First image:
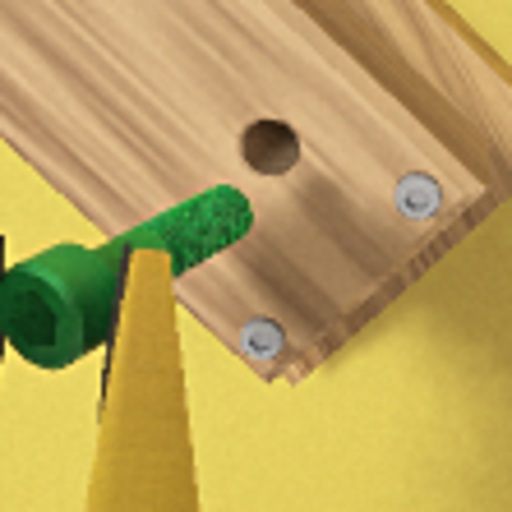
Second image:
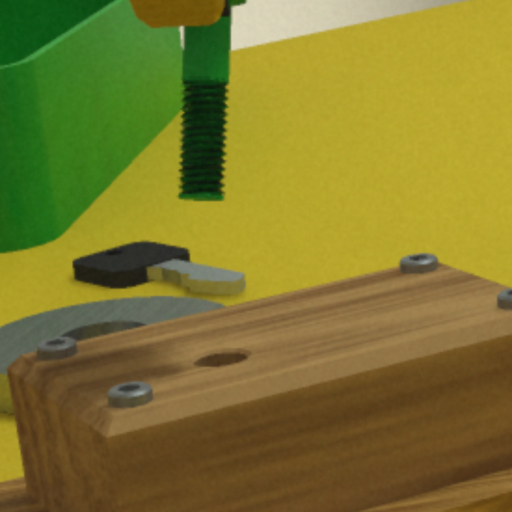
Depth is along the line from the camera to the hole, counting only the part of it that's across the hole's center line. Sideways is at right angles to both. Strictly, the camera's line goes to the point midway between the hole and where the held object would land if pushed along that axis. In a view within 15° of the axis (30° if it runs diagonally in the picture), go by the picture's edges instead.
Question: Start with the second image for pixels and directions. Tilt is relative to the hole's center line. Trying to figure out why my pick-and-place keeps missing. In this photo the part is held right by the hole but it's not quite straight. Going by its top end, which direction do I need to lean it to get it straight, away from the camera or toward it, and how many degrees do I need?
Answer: Toward the camera, 17°
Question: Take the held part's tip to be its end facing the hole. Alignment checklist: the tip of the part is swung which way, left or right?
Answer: left
